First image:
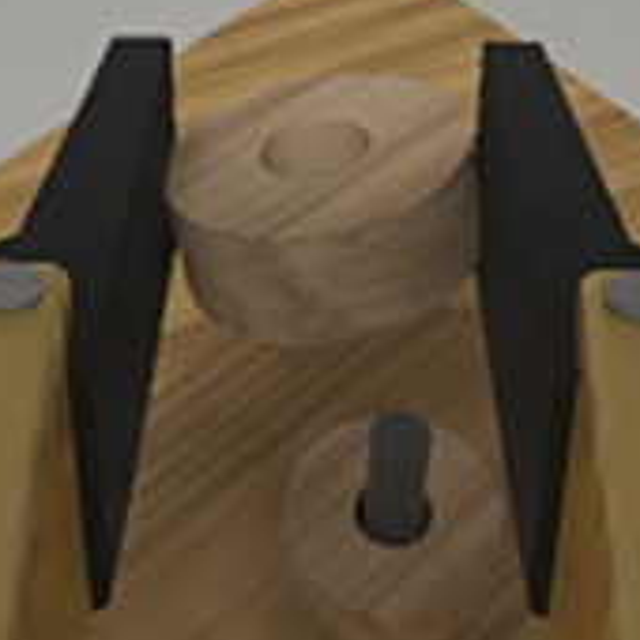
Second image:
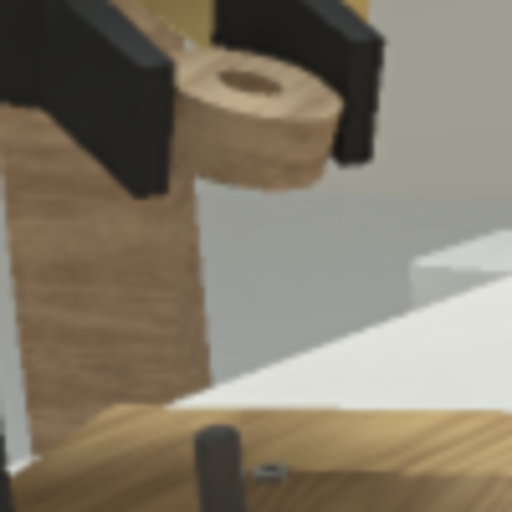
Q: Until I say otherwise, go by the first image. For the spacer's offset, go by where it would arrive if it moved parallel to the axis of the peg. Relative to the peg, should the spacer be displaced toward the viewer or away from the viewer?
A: Away from the viewer
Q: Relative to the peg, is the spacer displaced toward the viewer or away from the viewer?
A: Toward the viewer
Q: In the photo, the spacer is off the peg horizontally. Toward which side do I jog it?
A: The right side
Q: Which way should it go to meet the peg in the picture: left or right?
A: Right
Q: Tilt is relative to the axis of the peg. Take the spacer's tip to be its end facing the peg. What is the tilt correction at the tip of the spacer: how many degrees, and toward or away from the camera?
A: 18° away from the camera
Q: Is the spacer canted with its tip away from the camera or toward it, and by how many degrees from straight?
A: Tip toward the camera, 18°
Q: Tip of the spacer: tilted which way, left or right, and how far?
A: 11° to the right
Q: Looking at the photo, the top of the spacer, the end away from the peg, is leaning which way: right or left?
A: left
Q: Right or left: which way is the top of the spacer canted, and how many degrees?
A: Left, 11 degrees
